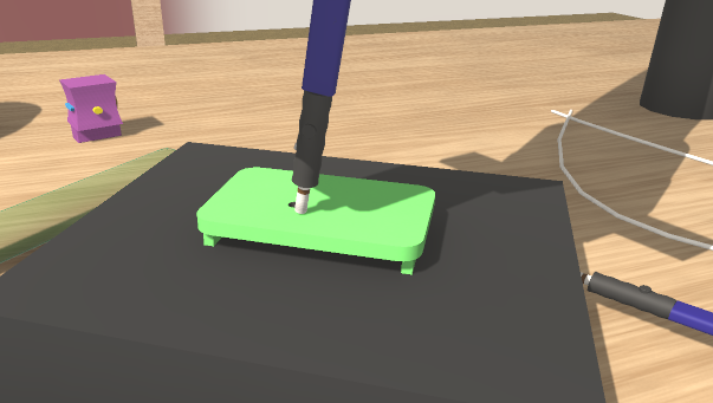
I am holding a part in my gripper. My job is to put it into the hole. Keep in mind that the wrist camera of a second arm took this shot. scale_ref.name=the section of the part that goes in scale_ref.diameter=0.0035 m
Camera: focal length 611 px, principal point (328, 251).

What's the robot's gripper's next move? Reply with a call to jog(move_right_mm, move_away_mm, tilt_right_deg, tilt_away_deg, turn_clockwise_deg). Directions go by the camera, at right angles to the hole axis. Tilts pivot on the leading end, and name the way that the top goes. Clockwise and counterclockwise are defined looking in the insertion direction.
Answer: jog(-1.6, 5.8, -7, 8, 0)
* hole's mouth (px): (295, 204)
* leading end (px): (300, 210)
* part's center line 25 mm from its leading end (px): (312, 131)
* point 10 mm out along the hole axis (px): (294, 172)
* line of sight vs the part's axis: 56 degrees
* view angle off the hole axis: 65 degrees

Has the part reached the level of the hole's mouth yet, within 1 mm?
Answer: yes
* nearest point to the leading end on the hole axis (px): (295, 202)
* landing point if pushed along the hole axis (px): (300, 213)
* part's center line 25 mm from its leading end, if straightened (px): (299, 125)
